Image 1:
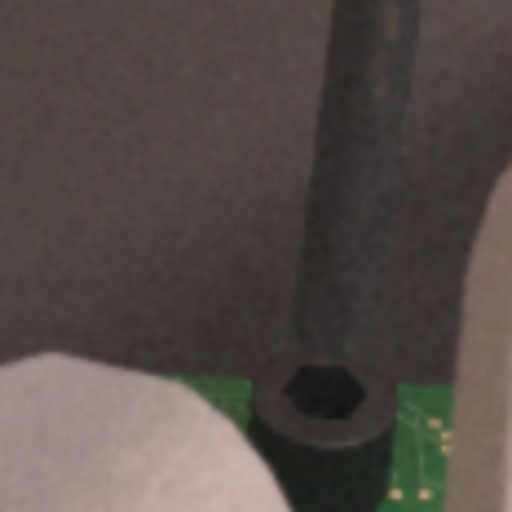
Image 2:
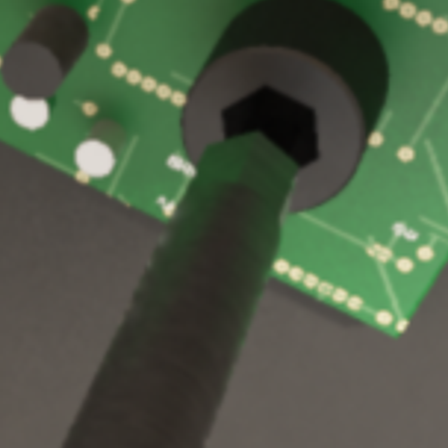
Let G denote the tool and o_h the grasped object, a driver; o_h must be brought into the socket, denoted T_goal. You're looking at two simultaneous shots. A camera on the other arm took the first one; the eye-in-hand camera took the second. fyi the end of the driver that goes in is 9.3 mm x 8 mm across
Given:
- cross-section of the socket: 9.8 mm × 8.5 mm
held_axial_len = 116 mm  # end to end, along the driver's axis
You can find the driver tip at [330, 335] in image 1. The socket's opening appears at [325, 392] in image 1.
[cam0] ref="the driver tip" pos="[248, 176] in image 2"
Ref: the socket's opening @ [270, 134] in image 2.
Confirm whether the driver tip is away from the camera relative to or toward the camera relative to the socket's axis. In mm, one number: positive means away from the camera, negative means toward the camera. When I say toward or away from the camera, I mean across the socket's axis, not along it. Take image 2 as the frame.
0.0
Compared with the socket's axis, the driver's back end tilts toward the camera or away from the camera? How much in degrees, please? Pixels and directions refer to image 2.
toward, 1.8°
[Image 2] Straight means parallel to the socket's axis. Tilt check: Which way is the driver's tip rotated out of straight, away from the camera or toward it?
The tip is rotated 1.8° away from the camera.
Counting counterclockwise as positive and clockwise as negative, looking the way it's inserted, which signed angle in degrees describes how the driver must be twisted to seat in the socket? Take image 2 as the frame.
16.6°
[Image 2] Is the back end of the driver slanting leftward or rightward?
It slants rightward.
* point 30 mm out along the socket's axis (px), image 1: [348, 172]
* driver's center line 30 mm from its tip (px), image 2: [171, 359]
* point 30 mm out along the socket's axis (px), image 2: [182, 308]
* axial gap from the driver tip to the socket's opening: 8.0 mm
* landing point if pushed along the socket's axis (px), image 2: [269, 134]
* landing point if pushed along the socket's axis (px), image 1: [324, 391]
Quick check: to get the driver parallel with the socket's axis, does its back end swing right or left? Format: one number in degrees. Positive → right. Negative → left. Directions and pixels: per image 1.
-1.6
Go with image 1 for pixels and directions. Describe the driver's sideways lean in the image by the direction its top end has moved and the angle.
Right, 1.6°
